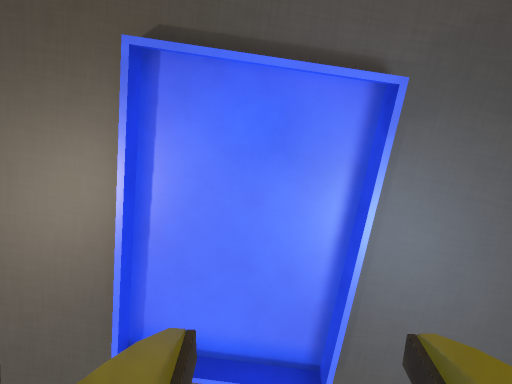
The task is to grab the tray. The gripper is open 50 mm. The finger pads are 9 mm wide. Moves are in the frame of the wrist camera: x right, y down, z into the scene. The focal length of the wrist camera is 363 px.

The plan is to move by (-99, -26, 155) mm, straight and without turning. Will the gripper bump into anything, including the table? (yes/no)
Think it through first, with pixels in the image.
Path of the gripper's tip: (299, 346) to (123, 208)
Height above the table: 146 mm to -8 mm
After 174 mm, a finger hits the tray at (168, 206).
Answer: yes

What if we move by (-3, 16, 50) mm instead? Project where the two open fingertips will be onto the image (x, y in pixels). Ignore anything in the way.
(210, 332) and (342, 334)
